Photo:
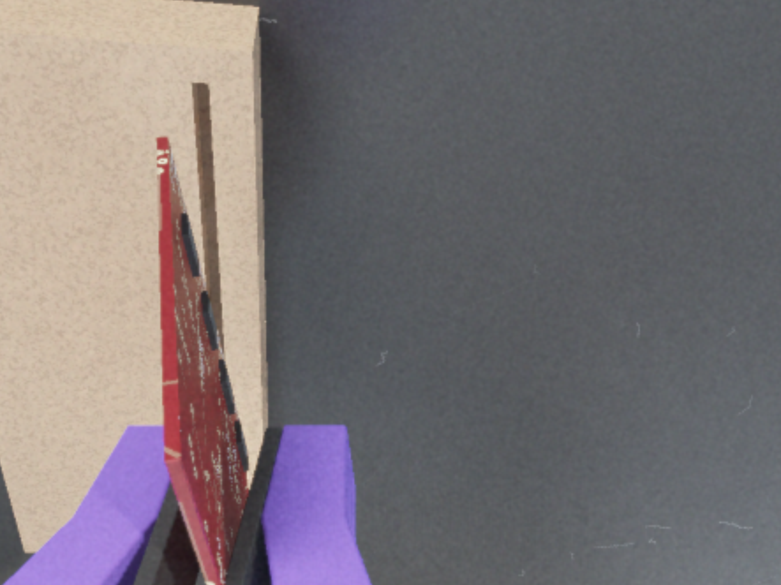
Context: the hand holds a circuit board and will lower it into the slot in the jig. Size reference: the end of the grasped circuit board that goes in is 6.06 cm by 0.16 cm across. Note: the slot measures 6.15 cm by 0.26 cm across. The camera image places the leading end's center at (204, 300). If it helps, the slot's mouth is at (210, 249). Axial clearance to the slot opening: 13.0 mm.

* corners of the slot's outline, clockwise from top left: (191, 82), (209, 84), (226, 382), (212, 381)
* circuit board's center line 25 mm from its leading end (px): (212, 404)
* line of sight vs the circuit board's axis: 37°
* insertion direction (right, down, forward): [-0.13, -0.66, 0.74]
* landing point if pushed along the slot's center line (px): (211, 255)
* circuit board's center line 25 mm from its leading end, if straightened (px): (188, 403)
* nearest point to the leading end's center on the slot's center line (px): (203, 294)
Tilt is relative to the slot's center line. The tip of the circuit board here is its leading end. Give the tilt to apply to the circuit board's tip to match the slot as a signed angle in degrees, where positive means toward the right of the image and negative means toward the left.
+8°
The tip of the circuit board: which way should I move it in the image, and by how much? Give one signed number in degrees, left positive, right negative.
-8°
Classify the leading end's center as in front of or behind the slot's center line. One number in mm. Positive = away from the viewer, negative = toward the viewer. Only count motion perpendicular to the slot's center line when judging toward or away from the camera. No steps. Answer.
1.2
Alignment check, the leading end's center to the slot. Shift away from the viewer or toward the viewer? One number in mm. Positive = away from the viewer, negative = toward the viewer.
-1.2
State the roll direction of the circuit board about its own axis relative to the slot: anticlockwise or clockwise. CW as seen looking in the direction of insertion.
anticlockwise
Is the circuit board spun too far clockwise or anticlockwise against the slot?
anticlockwise
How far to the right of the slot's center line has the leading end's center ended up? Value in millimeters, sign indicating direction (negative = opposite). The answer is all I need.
0.3
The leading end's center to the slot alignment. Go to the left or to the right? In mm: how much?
0.3 mm left
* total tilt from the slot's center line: 8°
